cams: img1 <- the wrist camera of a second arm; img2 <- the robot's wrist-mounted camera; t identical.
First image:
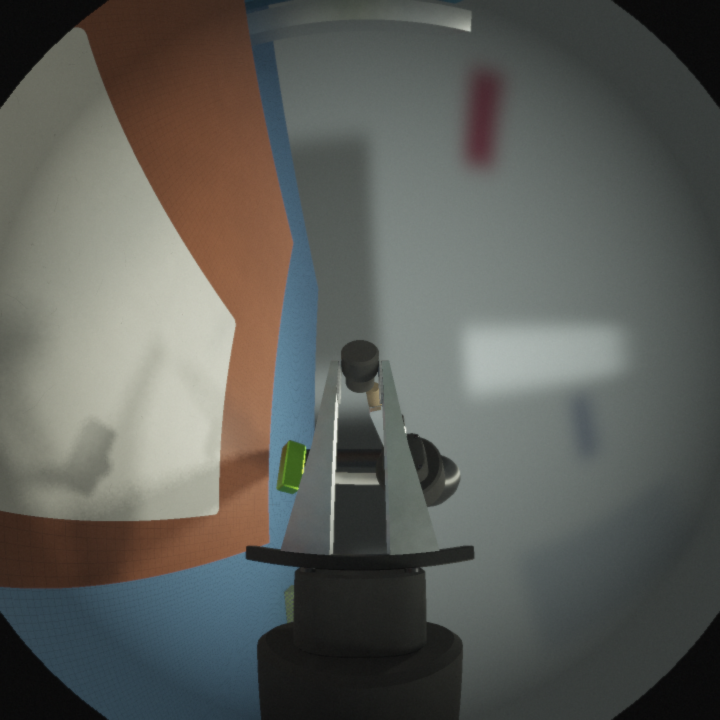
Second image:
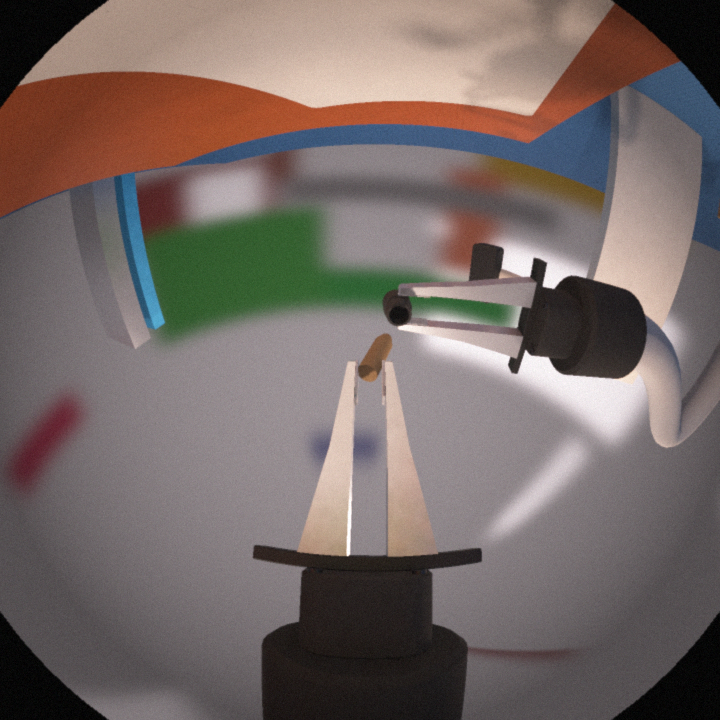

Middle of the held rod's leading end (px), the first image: (373, 386)
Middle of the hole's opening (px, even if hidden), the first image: (359, 382)
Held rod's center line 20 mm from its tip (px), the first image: (374, 396)
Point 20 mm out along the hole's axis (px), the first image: (359, 403)
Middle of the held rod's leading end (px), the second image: (386, 338)
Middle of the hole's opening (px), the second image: (399, 315)
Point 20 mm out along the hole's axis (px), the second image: (402, 329)
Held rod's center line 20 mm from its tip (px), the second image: (375, 357)
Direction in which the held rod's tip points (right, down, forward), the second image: [0.36, -0.58, 0.73]
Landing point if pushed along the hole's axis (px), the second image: (385, 327)
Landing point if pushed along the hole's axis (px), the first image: (374, 371)
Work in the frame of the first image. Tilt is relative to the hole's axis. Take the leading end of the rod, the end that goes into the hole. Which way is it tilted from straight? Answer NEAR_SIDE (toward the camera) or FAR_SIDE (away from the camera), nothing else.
NEAR_SIDE
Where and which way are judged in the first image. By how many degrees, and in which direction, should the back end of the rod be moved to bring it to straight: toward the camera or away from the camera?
19°, toward the camera
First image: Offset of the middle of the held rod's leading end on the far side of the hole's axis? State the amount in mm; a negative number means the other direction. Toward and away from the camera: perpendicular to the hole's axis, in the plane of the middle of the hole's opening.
9
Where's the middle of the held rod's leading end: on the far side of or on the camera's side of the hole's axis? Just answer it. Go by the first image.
Far side
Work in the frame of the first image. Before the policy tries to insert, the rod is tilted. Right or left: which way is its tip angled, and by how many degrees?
Left, 4 degrees
